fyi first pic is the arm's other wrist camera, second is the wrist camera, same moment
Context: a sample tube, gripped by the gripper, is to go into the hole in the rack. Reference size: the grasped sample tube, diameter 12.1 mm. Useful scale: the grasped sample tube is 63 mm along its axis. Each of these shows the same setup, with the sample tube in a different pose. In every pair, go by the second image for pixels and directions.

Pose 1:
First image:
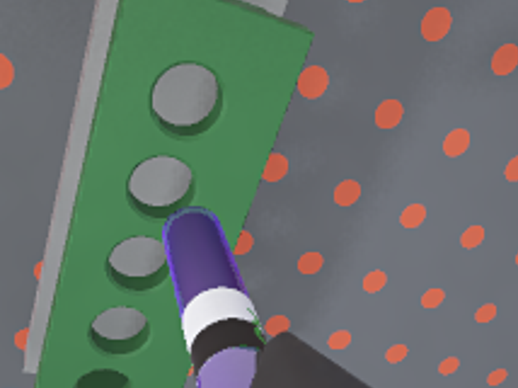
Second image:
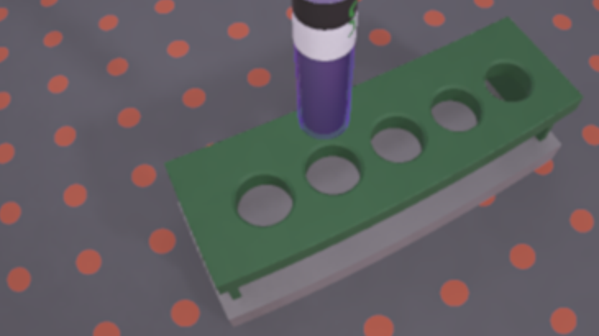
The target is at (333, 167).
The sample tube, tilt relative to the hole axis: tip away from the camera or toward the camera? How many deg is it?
1.3° away
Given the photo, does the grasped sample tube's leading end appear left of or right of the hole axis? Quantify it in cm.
0.3 cm left
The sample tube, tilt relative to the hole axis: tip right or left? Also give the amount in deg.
0.0°

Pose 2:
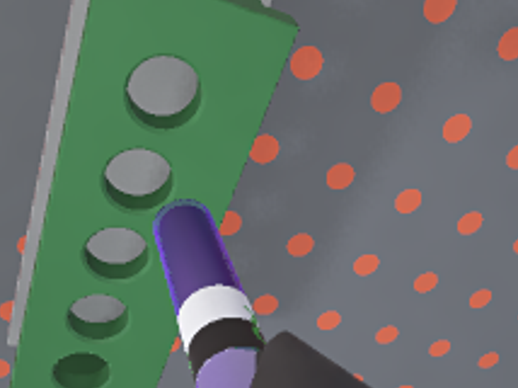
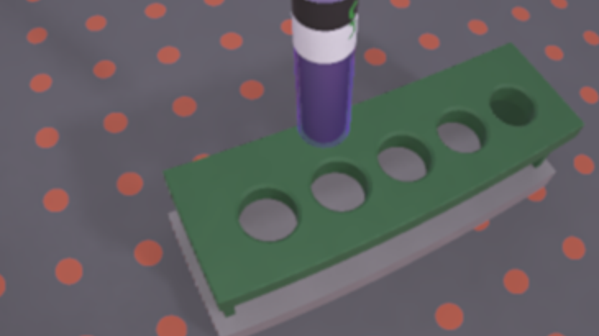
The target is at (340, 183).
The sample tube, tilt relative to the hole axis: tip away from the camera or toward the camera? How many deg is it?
2.0° away
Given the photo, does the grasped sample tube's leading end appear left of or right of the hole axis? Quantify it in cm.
0.7 cm left
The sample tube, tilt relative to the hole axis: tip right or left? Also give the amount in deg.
5.2° right
